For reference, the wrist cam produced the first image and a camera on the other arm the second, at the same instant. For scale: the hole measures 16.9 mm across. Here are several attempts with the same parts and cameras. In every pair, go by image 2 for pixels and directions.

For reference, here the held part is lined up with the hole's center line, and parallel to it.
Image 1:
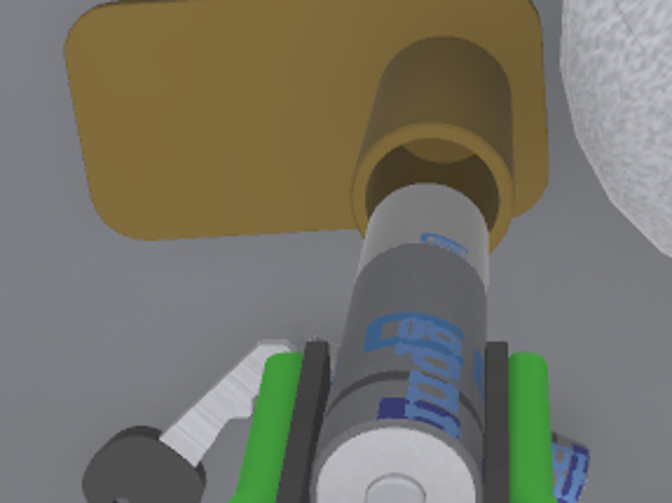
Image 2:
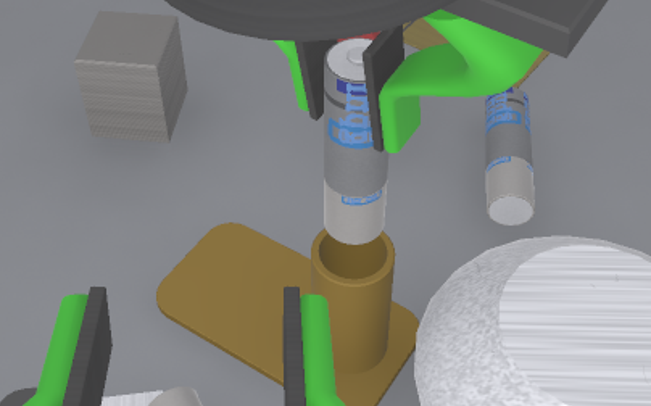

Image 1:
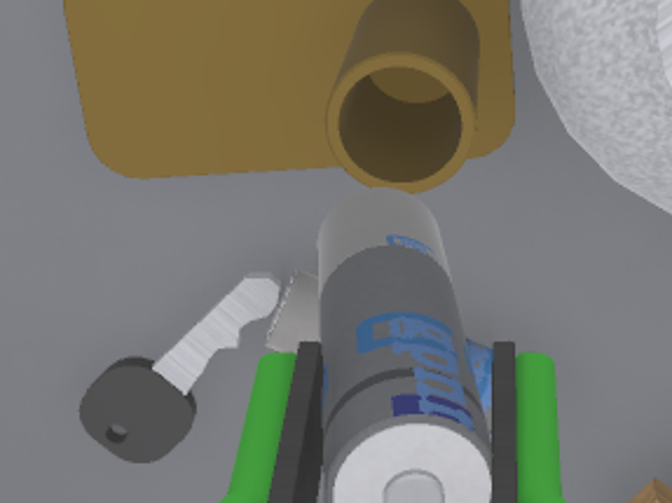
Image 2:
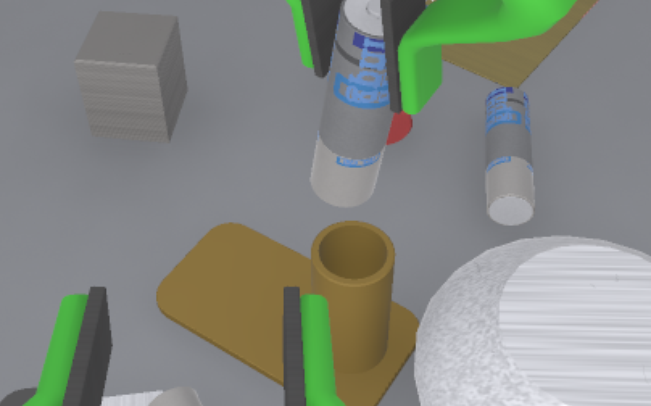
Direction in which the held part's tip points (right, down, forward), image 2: [-0.07, 0.65, 0.75]

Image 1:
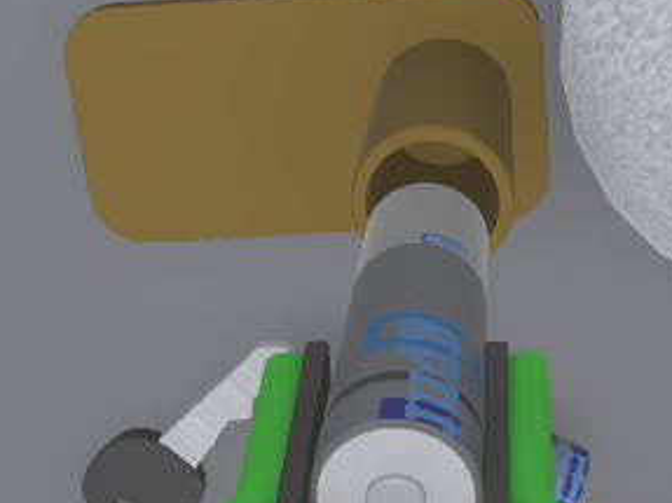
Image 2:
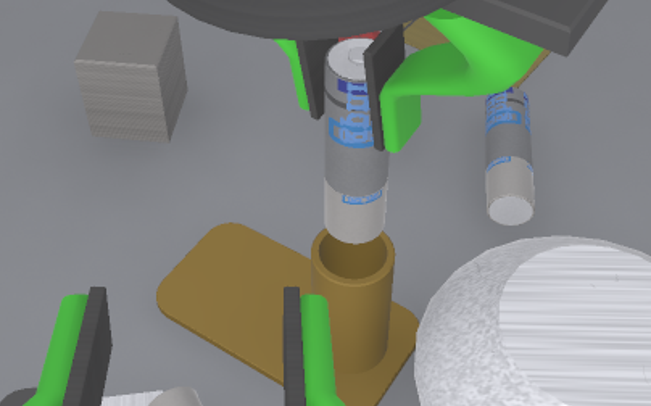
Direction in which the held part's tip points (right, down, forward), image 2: [0.05, 0.71, 0.70]

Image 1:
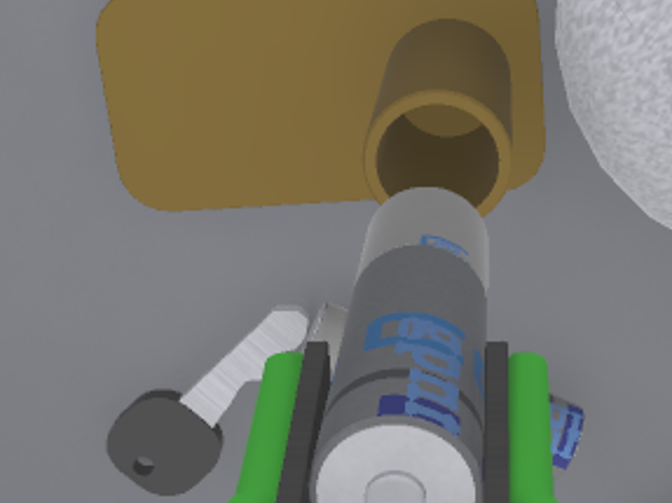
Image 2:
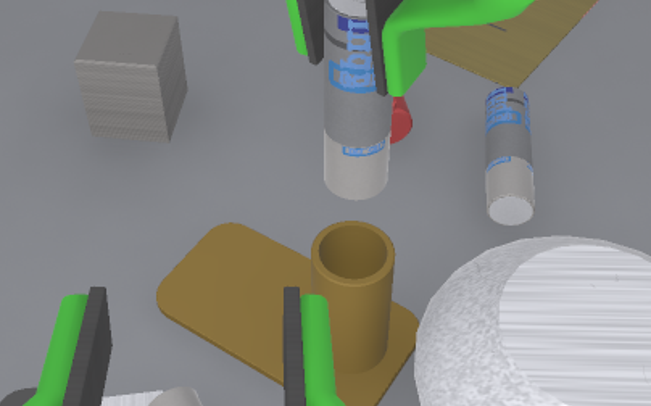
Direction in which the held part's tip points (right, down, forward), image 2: [0.05, 0.71, 0.70]
